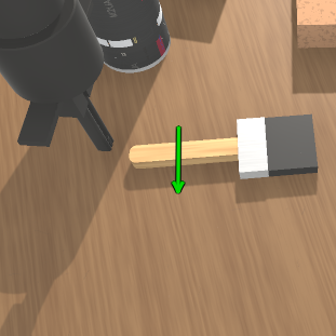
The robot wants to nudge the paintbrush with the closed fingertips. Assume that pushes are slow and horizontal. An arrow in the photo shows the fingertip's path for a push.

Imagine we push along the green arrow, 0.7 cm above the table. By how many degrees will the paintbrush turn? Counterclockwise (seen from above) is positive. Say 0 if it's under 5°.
32
